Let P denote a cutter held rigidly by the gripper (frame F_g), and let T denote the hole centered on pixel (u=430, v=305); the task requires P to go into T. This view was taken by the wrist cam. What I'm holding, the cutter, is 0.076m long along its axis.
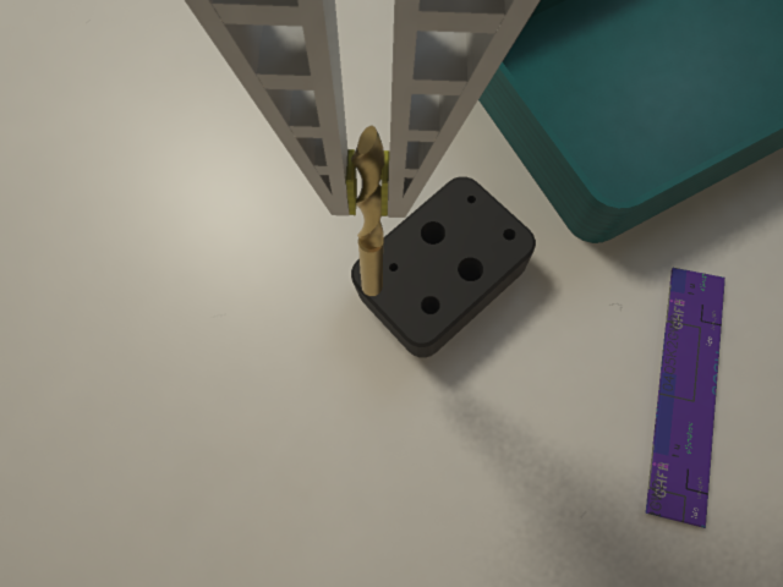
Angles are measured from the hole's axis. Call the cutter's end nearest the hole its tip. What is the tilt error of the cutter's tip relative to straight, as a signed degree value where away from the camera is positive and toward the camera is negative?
-2°

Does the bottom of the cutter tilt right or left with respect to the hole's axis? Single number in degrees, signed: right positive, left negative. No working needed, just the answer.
-6

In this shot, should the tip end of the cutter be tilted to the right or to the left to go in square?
It should be tilted to the right.
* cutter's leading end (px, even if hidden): (372, 287)
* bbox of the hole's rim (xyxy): [421, 296, 439, 314]
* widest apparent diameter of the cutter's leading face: 17 px
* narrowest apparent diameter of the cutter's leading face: 15 px
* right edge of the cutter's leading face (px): (380, 285)
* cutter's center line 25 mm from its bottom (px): (371, 254)
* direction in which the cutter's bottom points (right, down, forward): [-0.02, 0.34, 0.94]
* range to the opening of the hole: 19.6 cm
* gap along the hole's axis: 29.9 mm
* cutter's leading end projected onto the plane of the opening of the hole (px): (381, 311)
